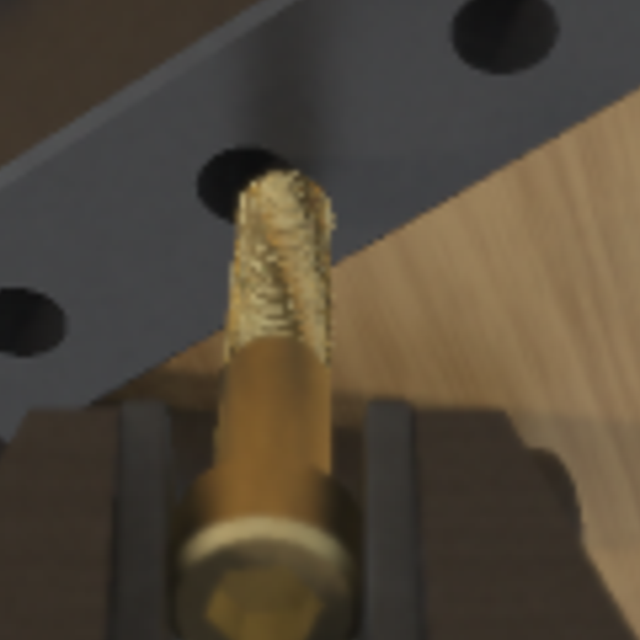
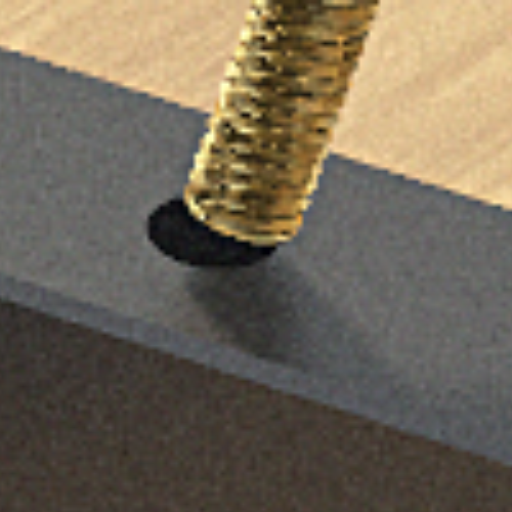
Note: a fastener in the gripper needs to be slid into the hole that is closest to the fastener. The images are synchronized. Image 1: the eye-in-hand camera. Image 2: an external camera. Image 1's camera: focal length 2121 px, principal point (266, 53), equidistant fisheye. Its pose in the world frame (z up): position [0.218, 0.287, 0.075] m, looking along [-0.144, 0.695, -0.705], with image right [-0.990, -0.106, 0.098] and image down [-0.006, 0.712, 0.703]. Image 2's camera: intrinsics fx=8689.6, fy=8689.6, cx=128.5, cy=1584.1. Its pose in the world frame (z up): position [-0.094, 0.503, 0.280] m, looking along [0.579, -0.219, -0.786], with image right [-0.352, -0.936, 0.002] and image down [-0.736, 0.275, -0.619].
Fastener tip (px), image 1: (285, 211)
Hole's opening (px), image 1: (247, 186)
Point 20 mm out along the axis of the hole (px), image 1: (240, 415)
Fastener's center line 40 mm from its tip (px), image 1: (265, 587)
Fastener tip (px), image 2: (240, 216)
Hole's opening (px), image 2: (213, 231)
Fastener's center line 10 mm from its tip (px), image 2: (304, 34)
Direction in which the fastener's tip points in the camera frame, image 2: [-0.30, 0.79, 0.54]
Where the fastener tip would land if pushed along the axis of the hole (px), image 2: (235, 258)
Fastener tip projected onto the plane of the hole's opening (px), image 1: (285, 186)
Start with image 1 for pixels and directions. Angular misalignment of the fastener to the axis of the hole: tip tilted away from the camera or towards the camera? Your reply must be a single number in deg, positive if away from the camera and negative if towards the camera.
15
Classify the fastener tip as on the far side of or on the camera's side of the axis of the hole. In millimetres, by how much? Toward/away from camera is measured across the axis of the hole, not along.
0 mm
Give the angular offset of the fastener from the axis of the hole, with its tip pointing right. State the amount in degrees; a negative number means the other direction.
1
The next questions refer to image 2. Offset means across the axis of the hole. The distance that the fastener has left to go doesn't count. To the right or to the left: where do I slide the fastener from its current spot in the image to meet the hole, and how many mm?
To the left, 1 mm
